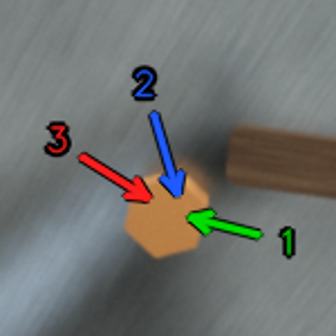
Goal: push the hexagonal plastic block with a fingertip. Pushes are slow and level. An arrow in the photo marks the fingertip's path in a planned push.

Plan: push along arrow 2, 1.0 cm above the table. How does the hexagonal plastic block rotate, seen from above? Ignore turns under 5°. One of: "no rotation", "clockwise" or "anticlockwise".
clockwise
